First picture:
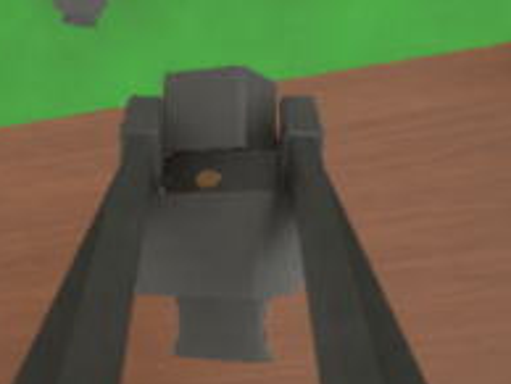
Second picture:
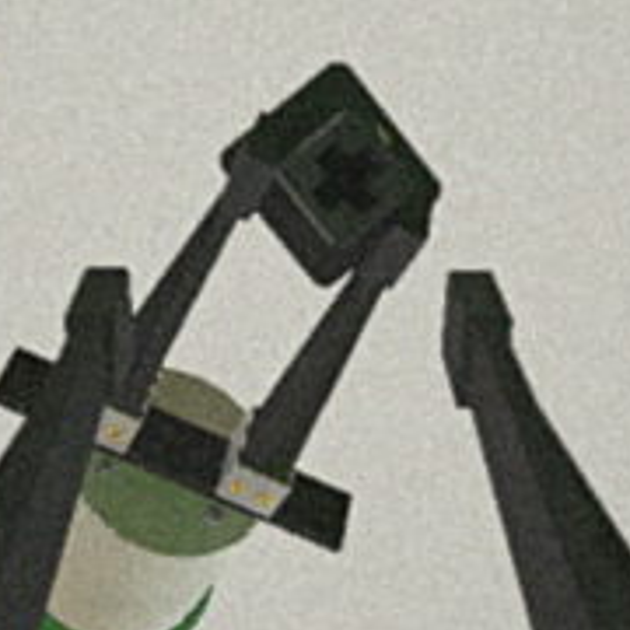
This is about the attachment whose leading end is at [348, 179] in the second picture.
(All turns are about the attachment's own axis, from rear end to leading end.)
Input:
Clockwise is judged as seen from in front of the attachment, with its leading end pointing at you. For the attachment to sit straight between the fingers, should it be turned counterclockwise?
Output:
Yes

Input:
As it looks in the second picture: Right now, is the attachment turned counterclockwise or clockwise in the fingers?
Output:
Clockwise
